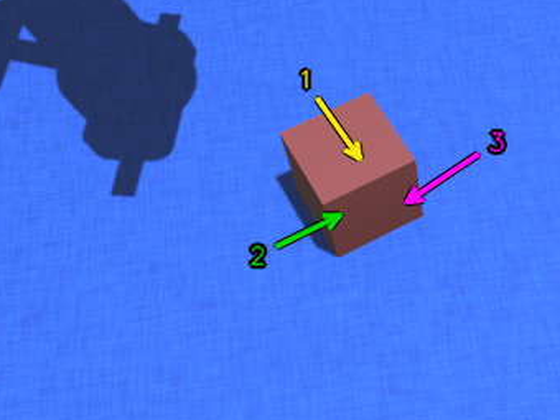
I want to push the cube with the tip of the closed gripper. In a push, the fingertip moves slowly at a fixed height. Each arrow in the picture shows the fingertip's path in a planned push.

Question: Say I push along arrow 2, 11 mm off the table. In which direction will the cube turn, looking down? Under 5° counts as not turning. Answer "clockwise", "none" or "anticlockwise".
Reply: anticlockwise
